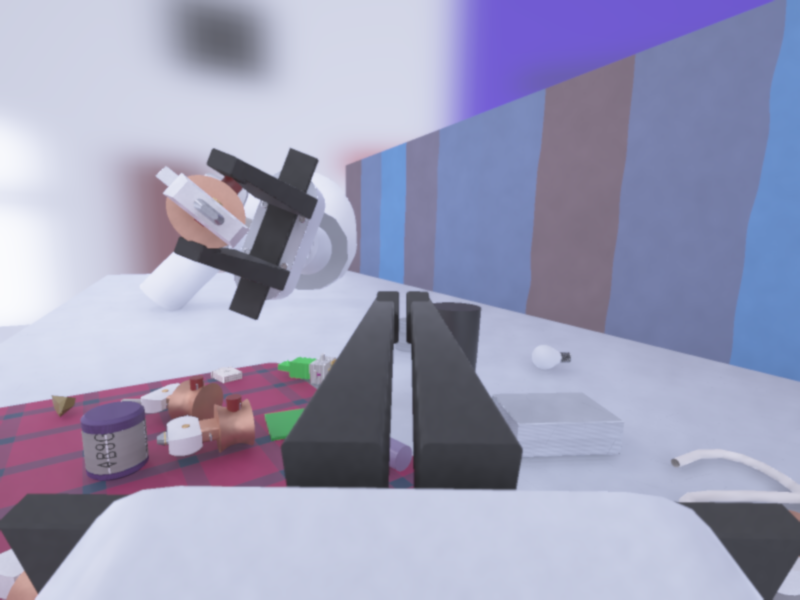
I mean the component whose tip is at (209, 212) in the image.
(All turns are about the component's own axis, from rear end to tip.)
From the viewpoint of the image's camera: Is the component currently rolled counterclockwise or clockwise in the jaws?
Clockwise
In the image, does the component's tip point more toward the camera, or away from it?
Toward
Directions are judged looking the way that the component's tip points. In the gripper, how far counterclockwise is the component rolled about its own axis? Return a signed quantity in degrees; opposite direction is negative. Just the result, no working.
19
